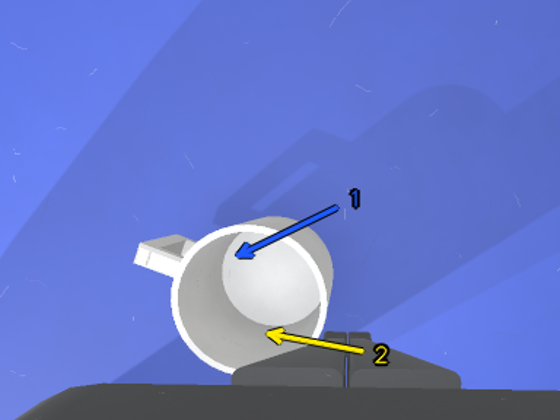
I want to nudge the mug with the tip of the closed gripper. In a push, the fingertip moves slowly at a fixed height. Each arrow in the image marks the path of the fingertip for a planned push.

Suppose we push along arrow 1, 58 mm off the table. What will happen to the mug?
It slides, and turns counterclockwise by about 30° (seen from above).

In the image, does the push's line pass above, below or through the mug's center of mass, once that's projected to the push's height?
Above it

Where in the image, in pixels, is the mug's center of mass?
(257, 280)

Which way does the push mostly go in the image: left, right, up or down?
left

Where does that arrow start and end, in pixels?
From (336, 208) to (238, 255)
